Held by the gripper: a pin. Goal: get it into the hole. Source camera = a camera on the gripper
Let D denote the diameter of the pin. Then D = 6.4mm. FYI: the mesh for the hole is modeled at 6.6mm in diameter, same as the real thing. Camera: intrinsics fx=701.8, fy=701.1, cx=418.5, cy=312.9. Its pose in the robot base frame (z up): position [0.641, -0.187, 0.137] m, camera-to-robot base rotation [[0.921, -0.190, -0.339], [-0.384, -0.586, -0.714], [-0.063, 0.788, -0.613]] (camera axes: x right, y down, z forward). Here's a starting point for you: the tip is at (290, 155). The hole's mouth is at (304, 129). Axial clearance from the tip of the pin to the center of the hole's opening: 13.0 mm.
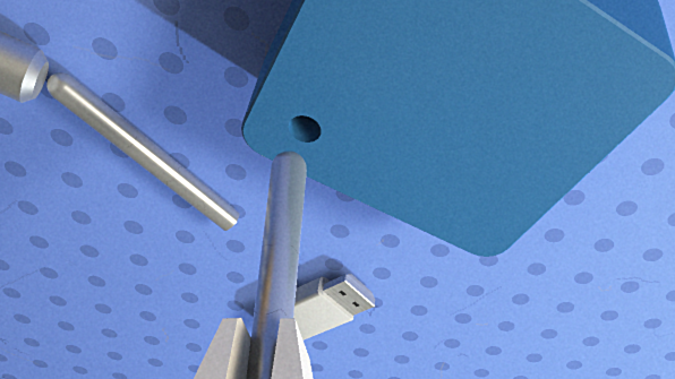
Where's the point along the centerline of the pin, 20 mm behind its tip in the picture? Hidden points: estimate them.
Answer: (280, 246)
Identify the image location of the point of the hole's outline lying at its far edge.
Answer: (301, 141)
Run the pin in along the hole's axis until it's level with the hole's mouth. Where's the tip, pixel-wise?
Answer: (301, 112)
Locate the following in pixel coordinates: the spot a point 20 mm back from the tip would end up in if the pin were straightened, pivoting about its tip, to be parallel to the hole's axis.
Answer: (269, 232)
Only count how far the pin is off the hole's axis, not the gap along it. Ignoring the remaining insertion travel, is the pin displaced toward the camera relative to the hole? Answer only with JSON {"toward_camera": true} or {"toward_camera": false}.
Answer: {"toward_camera": true}
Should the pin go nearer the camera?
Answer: No
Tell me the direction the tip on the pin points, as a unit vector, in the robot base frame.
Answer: [0.02, 0.20, -0.98]
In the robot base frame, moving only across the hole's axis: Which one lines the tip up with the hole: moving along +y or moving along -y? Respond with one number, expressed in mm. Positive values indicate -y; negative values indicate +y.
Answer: 3.8
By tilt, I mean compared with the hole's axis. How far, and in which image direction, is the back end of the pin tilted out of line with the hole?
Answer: 7.0° to the right
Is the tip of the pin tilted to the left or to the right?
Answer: The tip is tilted to the left.
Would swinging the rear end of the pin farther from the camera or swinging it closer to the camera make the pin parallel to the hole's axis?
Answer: closer
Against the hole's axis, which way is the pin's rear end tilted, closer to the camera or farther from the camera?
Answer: farther
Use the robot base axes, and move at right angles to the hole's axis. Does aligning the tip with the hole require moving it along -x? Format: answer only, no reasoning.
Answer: yes
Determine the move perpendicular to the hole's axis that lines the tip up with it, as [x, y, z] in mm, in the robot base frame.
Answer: [-1.5, -3.8, 0.0]
